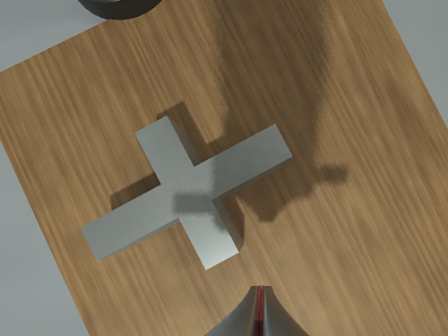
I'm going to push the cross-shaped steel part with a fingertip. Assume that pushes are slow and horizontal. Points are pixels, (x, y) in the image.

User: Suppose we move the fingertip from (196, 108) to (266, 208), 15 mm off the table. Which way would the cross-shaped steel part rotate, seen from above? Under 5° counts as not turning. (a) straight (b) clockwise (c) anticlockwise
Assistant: b

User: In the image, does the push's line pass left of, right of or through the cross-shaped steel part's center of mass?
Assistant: Right of it
